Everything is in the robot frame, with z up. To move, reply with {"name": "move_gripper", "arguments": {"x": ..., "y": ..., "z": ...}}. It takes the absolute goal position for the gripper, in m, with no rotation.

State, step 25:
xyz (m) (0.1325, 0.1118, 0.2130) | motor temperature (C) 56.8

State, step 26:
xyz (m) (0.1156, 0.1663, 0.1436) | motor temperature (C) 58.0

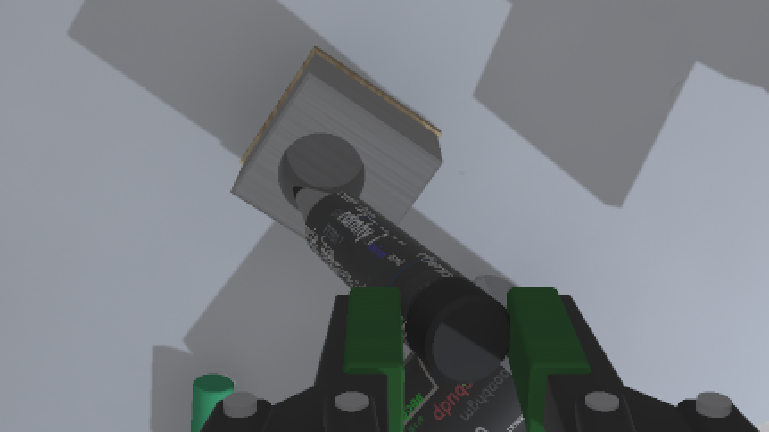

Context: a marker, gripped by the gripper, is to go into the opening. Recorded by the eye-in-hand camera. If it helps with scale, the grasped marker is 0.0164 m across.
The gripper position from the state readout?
(0.1156, 0.1663, 0.1436)
